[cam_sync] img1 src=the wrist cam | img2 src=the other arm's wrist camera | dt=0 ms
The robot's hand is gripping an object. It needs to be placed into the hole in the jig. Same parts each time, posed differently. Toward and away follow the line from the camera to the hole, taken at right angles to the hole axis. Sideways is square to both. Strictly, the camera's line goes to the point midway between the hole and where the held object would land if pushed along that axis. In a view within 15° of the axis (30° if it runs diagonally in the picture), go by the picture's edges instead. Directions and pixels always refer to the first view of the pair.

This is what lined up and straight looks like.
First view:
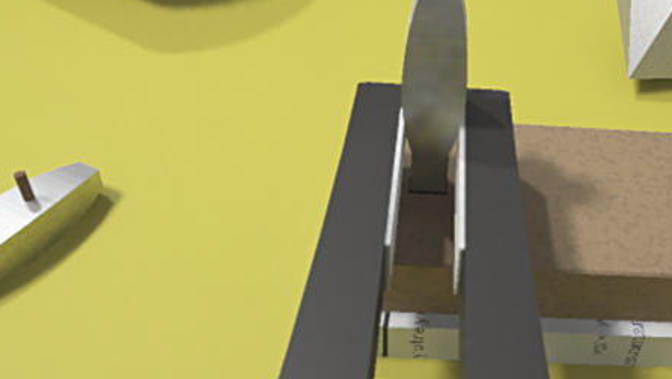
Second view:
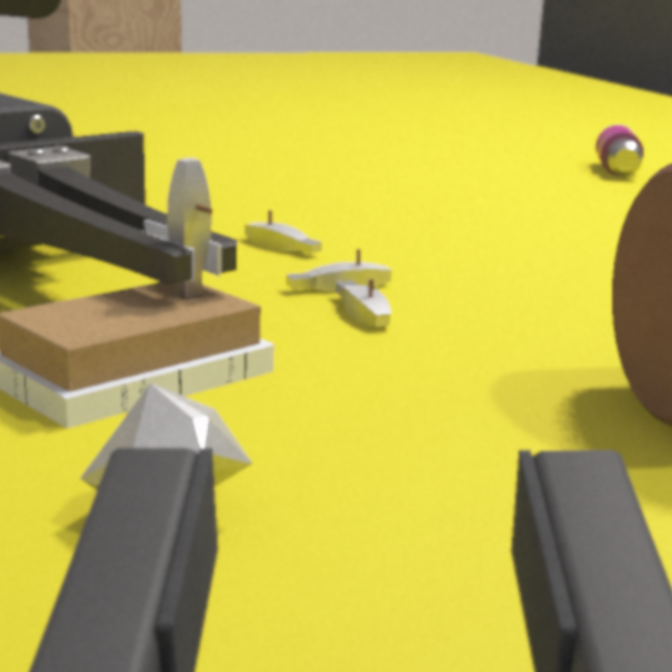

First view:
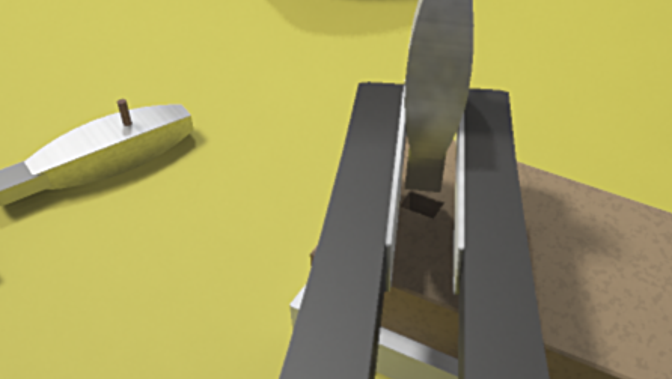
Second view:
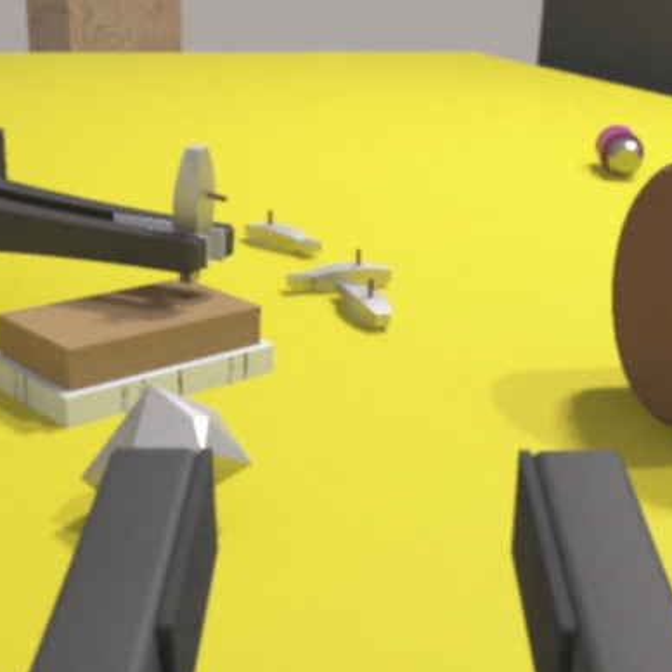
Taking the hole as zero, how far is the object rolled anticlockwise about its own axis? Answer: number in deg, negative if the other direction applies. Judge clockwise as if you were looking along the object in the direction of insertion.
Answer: 23

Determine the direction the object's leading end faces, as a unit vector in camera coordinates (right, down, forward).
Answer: [-0.15, 0.85, 0.50]

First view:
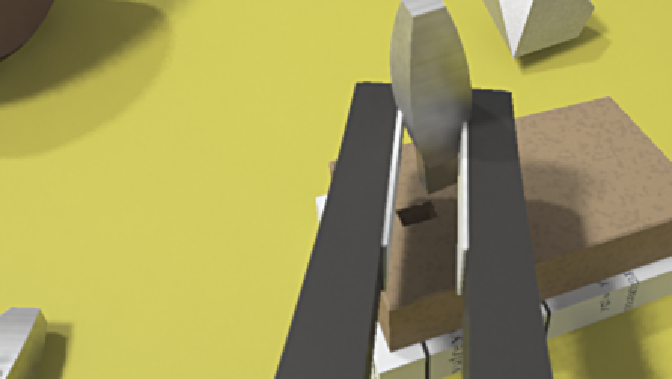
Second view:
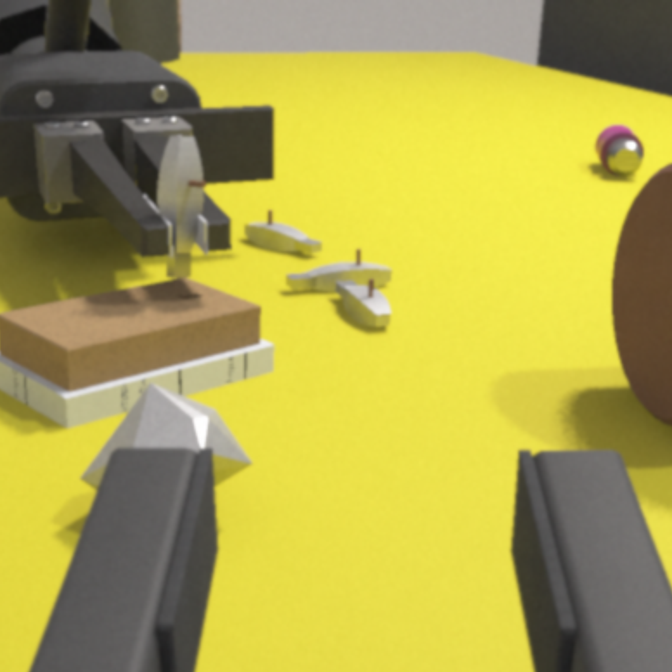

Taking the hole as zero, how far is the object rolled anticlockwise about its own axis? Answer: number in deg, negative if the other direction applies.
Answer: 3

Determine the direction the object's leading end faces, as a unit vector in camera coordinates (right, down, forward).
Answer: [0.01, 0.70, 0.71]

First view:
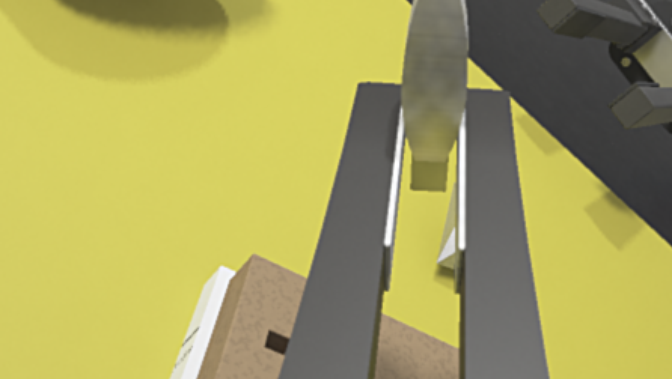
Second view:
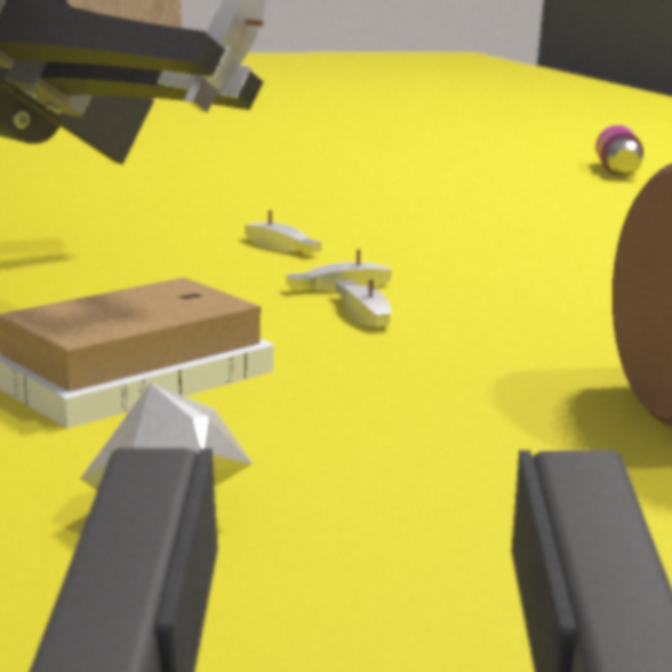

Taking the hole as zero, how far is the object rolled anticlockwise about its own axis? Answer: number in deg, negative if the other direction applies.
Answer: 0

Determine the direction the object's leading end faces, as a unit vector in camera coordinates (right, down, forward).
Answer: [-0.09, 0.80, 0.59]

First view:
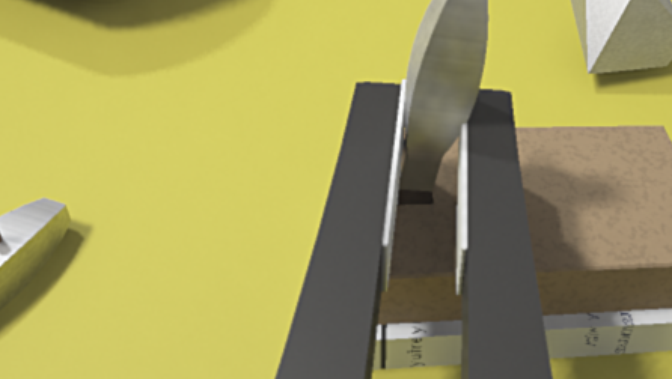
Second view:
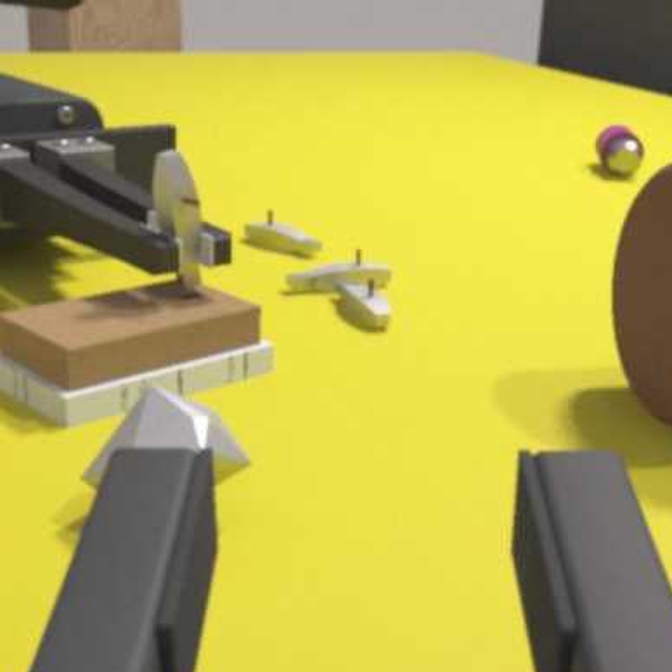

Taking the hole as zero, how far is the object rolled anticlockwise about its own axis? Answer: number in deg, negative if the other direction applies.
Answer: 1

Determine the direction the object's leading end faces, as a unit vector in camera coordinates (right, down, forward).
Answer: [-0.25, 0.78, 0.57]

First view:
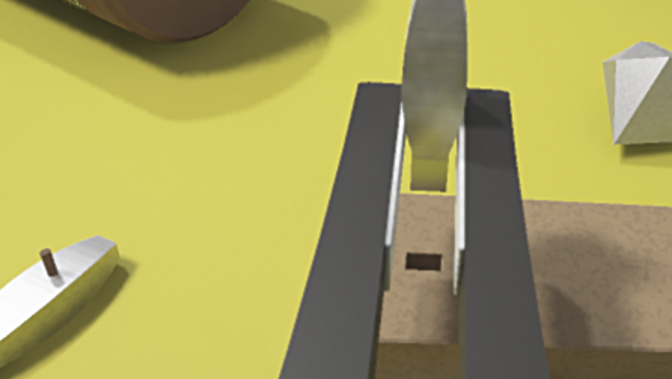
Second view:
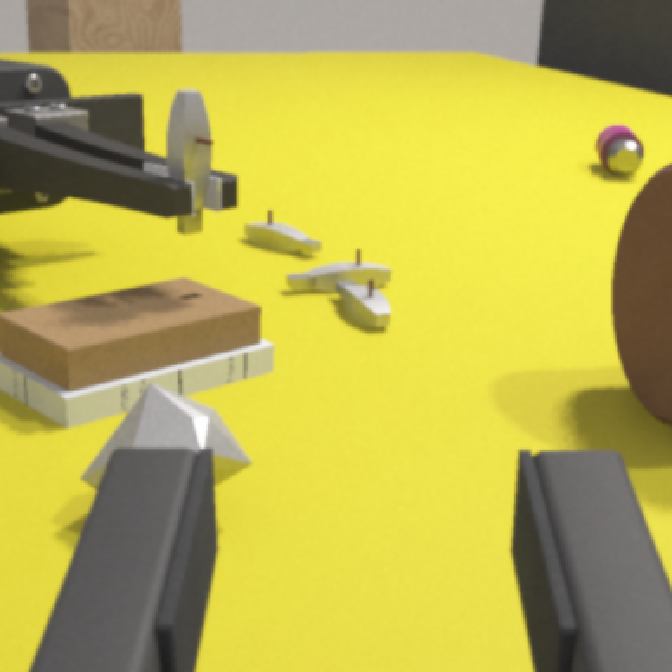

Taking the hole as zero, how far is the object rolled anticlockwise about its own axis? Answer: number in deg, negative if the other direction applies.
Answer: 0

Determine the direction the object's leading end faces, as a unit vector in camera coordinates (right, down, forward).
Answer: [-0.09, 0.82, 0.56]
